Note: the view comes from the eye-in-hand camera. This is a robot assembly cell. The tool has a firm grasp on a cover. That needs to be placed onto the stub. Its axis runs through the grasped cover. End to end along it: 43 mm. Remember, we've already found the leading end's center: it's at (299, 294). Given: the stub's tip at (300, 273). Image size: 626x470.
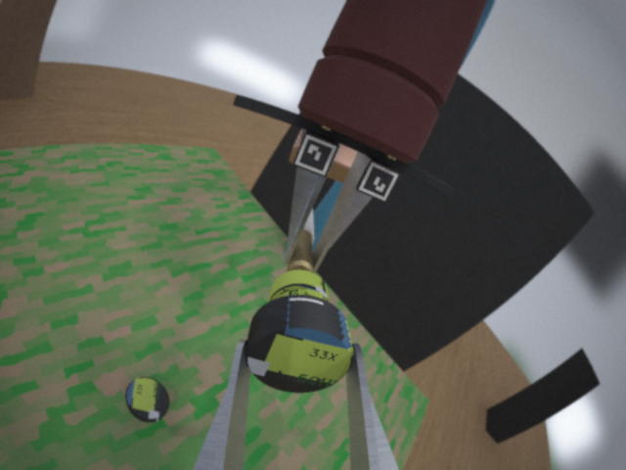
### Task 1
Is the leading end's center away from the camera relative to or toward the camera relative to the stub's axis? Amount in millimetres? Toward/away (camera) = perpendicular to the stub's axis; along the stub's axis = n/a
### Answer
toward, 5.7 mm
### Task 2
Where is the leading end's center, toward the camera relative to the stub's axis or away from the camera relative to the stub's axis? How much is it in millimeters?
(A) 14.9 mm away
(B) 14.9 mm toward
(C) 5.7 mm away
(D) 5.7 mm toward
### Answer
D
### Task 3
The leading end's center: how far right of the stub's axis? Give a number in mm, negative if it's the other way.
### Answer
0.0
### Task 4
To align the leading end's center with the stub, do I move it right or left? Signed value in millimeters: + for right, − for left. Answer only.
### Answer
0.0
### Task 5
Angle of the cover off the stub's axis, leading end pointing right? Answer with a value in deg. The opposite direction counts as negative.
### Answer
-1.5
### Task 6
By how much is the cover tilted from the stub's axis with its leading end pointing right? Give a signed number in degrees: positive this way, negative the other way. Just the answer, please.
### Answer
-1.5
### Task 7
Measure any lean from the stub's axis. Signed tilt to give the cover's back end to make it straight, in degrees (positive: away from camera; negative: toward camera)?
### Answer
+1.7°
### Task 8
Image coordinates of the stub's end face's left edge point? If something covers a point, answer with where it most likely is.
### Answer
(290, 273)
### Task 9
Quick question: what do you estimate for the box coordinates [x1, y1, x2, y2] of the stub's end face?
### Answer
[290, 265, 309, 282]
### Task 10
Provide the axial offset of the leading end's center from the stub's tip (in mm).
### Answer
27.6 mm
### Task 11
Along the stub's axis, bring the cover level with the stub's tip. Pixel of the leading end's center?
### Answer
(300, 265)
